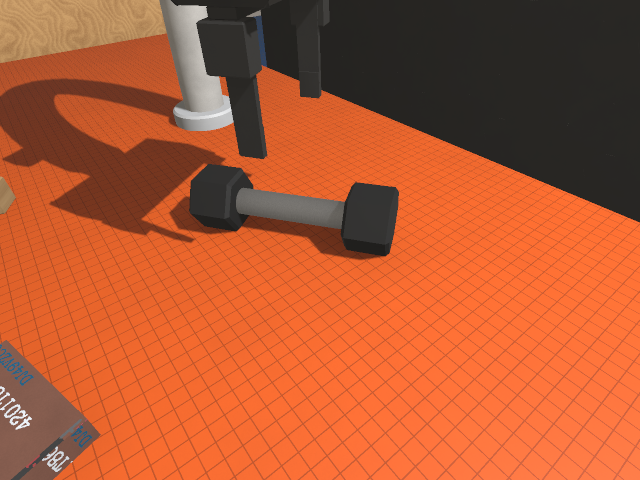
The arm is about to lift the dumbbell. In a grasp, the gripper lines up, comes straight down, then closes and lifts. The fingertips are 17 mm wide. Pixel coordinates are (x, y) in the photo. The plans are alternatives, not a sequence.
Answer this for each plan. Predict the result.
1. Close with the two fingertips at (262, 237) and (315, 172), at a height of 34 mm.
It slips out of the fingers as they lift.
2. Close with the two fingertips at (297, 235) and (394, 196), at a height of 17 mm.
It swings in the fingers, since they grip too far from its center of mass.
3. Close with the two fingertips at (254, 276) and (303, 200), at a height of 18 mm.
It's held firmly, and lifts cleanly.
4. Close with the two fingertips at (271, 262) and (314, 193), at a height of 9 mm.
It's held firmly, and lifts cleanly.
